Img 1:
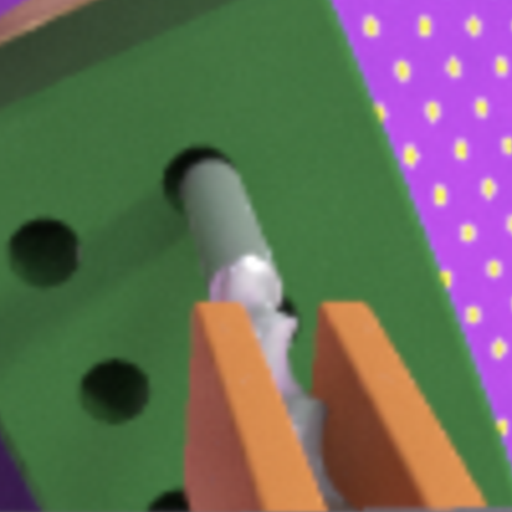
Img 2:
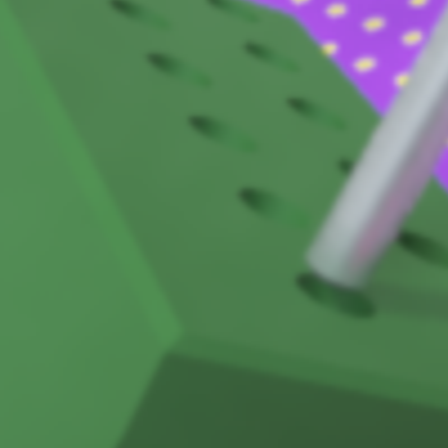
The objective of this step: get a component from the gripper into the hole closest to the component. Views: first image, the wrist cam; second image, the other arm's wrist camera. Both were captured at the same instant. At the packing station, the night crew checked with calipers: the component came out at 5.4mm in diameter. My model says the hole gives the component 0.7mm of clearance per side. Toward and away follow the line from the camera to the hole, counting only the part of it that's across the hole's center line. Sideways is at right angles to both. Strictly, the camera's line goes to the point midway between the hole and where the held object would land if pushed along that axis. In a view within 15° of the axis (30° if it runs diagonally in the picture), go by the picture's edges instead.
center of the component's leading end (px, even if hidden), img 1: (211, 188)
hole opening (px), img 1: (199, 182)
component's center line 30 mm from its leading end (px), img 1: (253, 315)
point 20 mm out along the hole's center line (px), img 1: (232, 258)
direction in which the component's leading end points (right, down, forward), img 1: [0.04, -0.36, 0.93]
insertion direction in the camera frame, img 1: [0.00, -0.36, 0.93]
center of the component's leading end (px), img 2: (333, 276)
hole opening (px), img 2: (336, 295)
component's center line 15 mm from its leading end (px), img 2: (426, 112)
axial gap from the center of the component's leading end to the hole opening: 1.3 mm
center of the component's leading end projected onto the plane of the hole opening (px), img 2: (326, 290)
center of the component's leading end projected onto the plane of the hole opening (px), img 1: (209, 184)
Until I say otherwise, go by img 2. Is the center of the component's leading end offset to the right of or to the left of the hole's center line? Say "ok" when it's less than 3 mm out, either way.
ok
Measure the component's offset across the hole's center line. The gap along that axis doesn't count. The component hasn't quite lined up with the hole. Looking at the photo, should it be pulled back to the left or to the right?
It should be pulled back to the right.
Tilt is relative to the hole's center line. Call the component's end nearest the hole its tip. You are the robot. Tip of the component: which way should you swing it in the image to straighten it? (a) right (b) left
a
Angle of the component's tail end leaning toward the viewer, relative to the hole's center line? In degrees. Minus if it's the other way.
0
